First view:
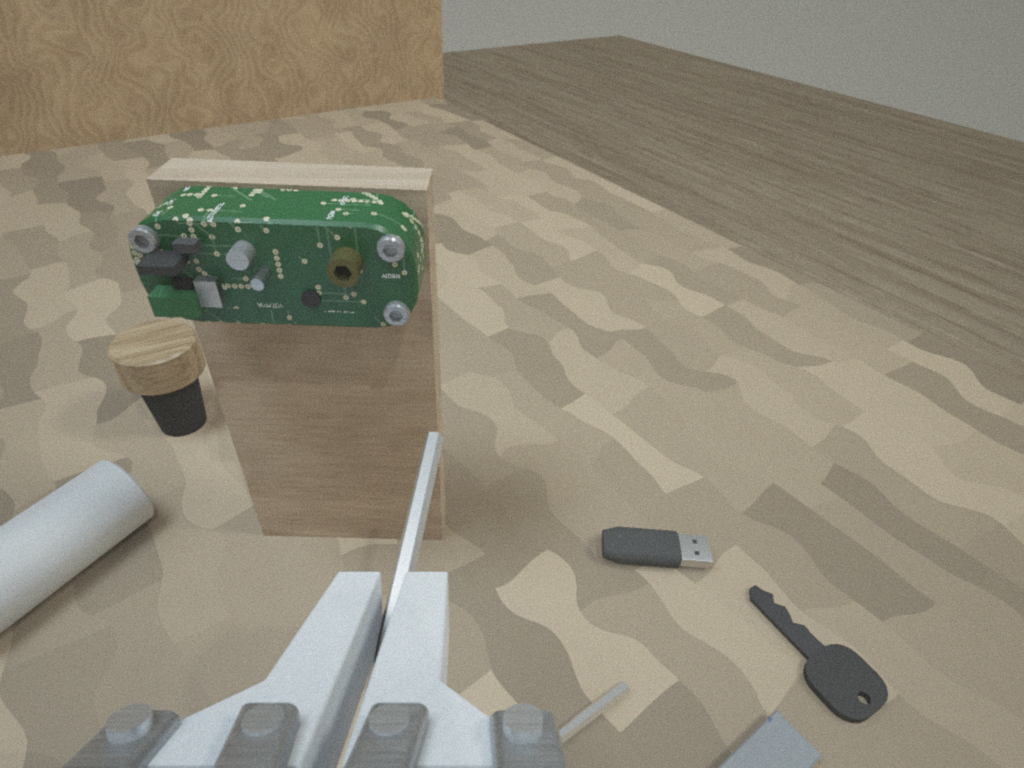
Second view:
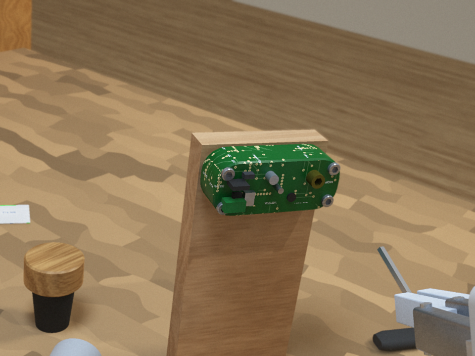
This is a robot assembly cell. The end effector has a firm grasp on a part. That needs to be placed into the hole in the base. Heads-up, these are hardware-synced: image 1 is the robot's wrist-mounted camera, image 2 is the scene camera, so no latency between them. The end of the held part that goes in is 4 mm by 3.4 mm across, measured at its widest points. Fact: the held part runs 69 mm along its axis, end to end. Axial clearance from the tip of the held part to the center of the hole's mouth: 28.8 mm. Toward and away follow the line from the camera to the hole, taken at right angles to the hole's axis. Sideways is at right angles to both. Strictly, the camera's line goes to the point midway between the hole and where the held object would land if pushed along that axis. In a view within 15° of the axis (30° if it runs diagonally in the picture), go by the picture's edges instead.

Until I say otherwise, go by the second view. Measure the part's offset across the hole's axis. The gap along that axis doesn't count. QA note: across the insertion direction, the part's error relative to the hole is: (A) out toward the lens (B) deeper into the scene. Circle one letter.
B
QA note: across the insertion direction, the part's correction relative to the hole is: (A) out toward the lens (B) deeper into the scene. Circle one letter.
A
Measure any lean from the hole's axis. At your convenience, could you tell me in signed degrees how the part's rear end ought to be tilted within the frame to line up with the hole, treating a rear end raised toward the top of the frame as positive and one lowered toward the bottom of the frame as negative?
+12°
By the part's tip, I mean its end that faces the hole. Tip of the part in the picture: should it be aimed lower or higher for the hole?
lower
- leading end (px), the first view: (435, 435)
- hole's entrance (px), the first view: (342, 273)
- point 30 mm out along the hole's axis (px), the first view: (309, 350)
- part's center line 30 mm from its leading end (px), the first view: (405, 567)
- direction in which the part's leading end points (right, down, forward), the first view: [0.10, -0.76, 0.65]
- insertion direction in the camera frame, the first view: [0.00, -0.63, 0.78]
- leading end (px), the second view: (380, 248)
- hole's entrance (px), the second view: (318, 181)
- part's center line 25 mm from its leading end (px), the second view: (403, 286)
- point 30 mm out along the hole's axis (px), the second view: (349, 211)
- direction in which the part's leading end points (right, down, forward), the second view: [-0.26, -0.60, 0.76]
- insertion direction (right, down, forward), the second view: [-0.38, -0.44, 0.82]
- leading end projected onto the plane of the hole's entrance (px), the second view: (350, 219)
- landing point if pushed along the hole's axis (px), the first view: (446, 356)
